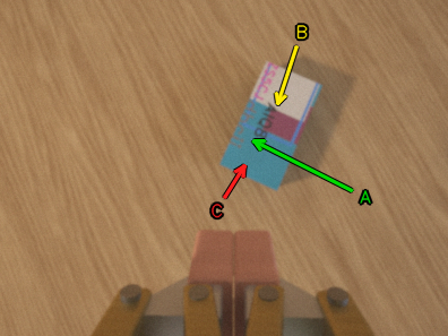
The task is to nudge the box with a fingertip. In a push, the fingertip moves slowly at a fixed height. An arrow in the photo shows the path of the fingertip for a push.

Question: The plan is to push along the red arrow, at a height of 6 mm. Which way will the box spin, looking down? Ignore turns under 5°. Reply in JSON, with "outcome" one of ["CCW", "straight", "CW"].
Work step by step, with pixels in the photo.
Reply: The push goes from [224, 197] to [244, 166].
In the photo, it goes mostly up.
The center of mass is at [269, 126].
The push's line passes through the center of mass.
Pushing up, through the center of mass, slides it with almost no turn.
Answer: {"outcome": "straight"}
